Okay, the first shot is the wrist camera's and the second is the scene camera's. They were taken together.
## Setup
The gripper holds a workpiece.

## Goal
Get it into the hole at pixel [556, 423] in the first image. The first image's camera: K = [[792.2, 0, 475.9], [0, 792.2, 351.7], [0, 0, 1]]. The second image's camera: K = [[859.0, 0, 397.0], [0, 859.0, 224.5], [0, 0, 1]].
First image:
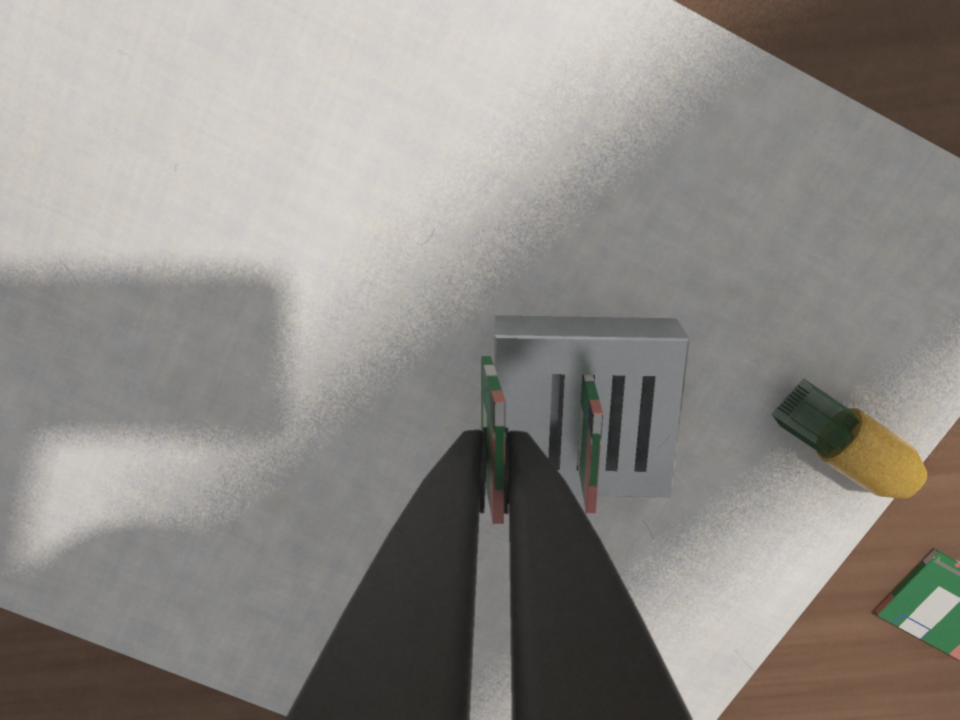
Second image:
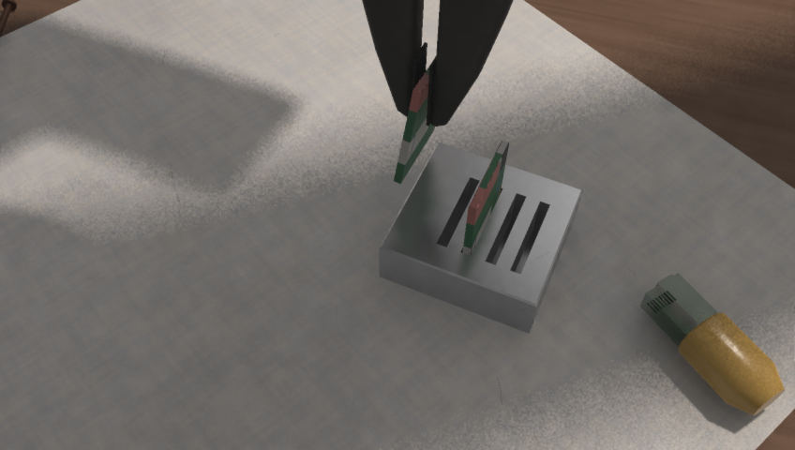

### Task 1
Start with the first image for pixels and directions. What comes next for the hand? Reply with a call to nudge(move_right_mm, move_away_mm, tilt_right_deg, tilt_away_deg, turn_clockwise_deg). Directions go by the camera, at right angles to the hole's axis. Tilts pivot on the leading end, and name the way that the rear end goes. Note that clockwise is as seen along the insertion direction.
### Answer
nudge(15.8, 8.3, -6, 7, 0)
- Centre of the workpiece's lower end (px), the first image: (485, 408)
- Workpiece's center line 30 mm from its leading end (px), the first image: (498, 460)
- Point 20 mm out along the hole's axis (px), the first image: (562, 466)
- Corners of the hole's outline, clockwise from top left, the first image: (552, 374), (564, 374), (559, 470), (547, 469)
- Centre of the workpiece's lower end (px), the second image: (414, 155)
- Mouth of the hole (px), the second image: (458, 211)
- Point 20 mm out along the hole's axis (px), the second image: (464, 163)
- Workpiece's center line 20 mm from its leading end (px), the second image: (427, 100)
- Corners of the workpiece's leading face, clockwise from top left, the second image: (427, 128), (433, 131), (400, 184), (393, 181)
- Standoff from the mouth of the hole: 0.76 cm
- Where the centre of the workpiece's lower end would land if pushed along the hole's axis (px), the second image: (413, 173)
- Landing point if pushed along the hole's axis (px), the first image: (486, 394)

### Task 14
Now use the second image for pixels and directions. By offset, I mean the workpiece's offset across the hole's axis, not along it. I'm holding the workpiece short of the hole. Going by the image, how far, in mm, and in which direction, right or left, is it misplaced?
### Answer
13.2 mm, left

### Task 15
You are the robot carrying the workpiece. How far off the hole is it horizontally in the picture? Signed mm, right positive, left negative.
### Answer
-13.2 mm

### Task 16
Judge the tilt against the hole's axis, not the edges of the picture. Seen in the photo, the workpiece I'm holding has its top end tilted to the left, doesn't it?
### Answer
No

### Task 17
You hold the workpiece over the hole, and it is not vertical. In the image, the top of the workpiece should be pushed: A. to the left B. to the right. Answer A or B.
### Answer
A
